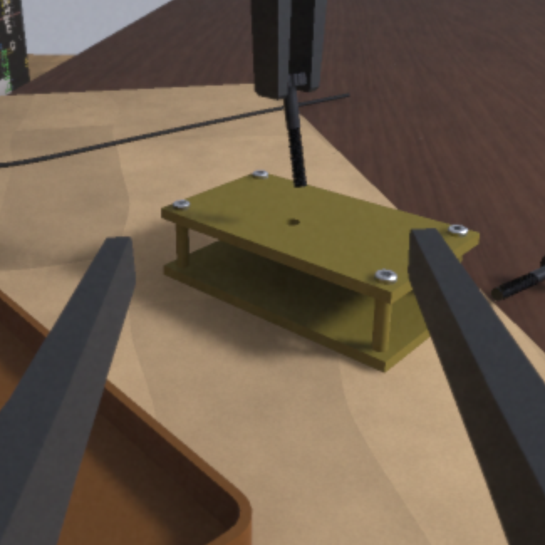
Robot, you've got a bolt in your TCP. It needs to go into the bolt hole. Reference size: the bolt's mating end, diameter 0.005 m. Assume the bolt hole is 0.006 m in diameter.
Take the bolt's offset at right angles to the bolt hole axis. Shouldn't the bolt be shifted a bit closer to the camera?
No
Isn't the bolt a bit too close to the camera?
Yes
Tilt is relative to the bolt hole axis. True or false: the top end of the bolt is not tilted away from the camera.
False
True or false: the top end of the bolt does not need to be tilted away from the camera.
True
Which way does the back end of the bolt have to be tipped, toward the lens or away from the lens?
Toward the lens
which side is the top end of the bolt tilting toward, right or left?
left
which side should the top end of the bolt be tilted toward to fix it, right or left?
right
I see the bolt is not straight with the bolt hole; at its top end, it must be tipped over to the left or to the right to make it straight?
It must be tipped to the right.
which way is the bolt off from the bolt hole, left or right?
right
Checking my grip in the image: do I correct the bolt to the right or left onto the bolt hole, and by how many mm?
Left, 2.7 mm
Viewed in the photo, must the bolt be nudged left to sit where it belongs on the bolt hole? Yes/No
Yes
